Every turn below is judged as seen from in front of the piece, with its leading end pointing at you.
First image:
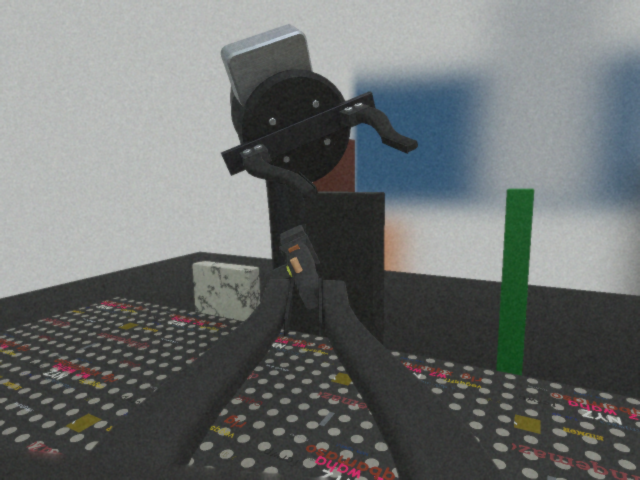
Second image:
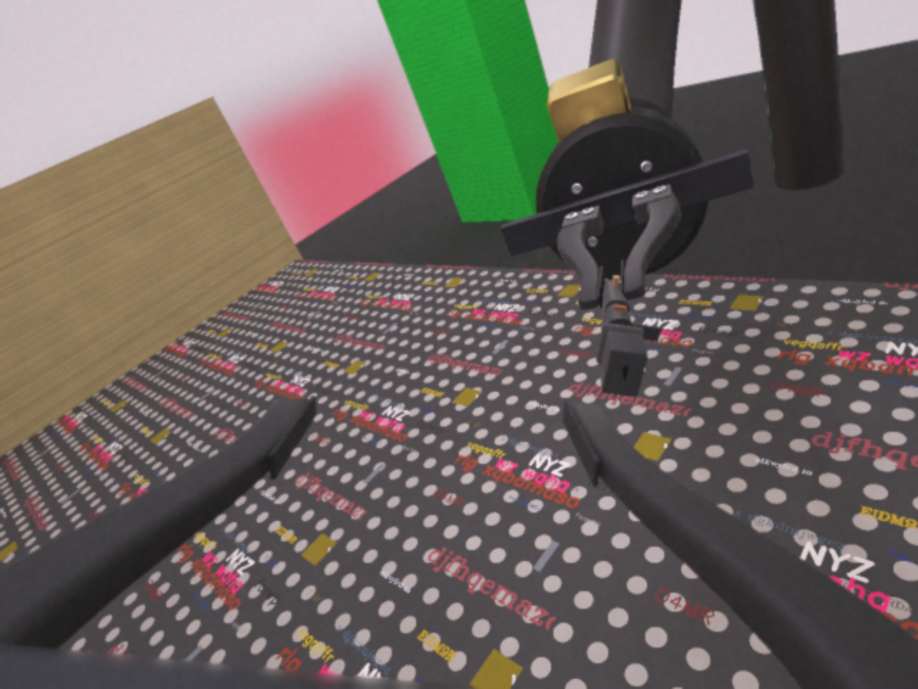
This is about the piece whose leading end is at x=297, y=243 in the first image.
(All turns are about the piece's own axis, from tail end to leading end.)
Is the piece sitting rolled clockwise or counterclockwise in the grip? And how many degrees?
Clockwise, 25.5°
